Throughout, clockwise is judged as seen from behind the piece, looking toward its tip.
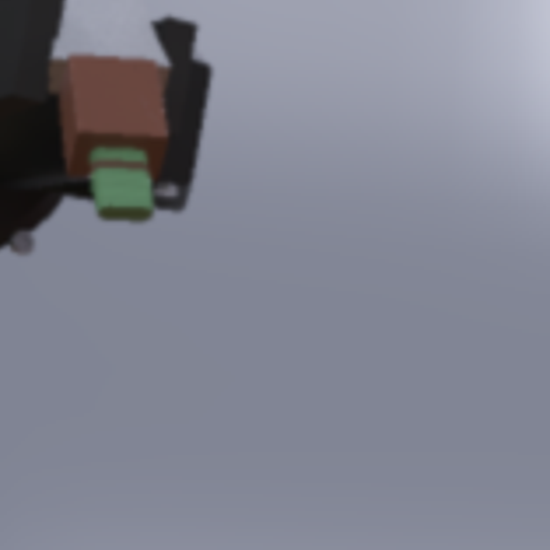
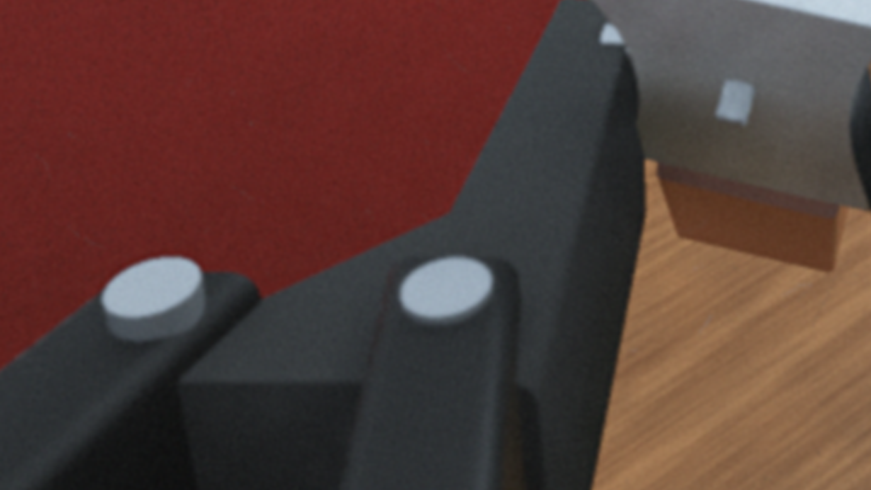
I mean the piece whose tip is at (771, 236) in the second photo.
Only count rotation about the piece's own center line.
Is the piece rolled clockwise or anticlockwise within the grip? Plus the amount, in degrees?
Clockwise, 13 degrees

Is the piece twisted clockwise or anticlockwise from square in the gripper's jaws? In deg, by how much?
Clockwise, 13 degrees
